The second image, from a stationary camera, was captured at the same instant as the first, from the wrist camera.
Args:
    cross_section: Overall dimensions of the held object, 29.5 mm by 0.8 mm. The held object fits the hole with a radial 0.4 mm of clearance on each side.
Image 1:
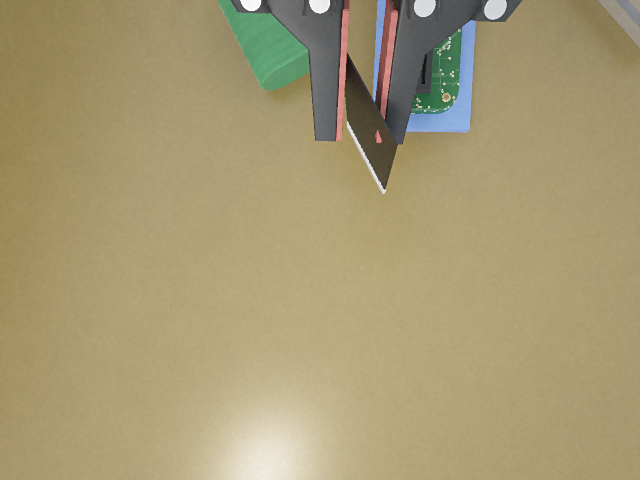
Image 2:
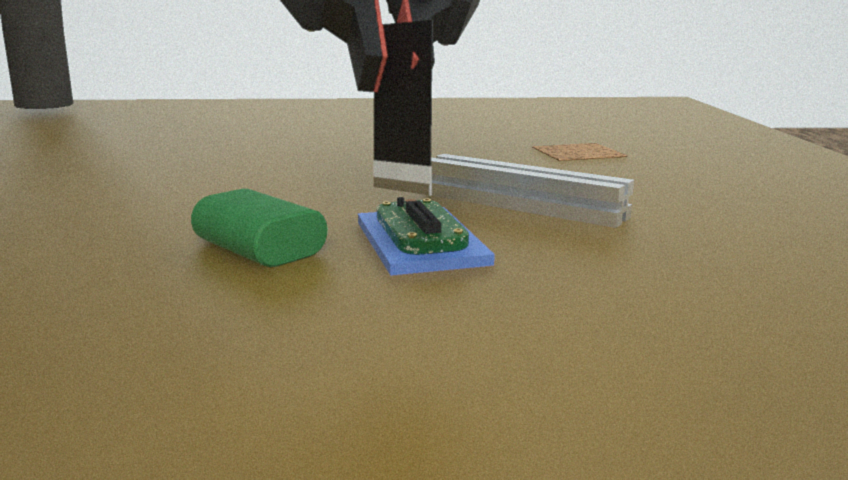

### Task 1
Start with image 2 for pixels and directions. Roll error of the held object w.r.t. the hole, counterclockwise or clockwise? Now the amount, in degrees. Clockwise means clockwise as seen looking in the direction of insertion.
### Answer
30° counterclockwise
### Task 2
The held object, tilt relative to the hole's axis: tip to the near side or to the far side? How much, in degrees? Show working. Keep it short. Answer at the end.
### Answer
If it were straight, the held object would be seen about 75° from end-on
It's seen about 82° from end-on
Its top leans 82 - 75 = 7° to the far side, so its tip points to the near side
=> 7° to the near side
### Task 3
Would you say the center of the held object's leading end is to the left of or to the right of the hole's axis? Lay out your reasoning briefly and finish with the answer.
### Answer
Tip at (401, 191), hole at (422, 210)
Gap along the axis ≈ 24.1 mm
Pushed straight in, it lands at (402, 254)
Its miss has a component of 20.6 px left
Scale that way ≈ 2.45 px/mm
Offset = 20.6 / 2.45 = 8.4 mm
=> Left
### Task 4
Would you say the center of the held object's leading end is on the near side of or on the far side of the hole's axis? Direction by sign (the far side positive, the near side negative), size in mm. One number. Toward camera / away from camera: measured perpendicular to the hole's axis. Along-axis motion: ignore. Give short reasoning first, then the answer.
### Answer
Image 2: tip at (401, 191), hole at (422, 210)
Image 1: tip at (365, 162), hole at (424, 48)
Let g be the gap along the axis, d the offset away from image 2's camera, and s the offset to the right in image 2
s ≈ -8.4 mm
In image 2 it looks 7.2 mm out along the axis: 0.96 g + 0.28 d = 7.2
In image 1 it looks -42.1 mm out along the axis: 0.41 g + 0.91 d - 0.06 s = -42.1
Solving: g = 24.4 mm, d = -57.8 mm
=> -57.8
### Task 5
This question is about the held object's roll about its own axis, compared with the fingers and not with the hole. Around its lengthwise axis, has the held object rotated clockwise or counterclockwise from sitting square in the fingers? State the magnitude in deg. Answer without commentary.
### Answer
30° counterclockwise
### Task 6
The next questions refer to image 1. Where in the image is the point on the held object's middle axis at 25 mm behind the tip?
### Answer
(366, 140)
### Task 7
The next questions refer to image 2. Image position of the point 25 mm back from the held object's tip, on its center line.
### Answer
(401, 120)
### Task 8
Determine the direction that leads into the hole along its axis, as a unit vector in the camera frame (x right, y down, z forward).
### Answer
[0.00, 0.95, 0.31]
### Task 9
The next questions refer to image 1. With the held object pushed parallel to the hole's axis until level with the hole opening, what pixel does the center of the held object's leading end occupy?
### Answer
(367, 172)
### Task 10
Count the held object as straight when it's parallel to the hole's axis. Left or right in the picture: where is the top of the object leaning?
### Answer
Right
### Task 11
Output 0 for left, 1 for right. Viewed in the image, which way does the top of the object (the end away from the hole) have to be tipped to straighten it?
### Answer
0
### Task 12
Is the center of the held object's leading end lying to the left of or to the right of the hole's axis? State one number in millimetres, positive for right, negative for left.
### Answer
-18.1
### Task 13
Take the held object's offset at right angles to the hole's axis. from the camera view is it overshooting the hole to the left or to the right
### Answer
to the left
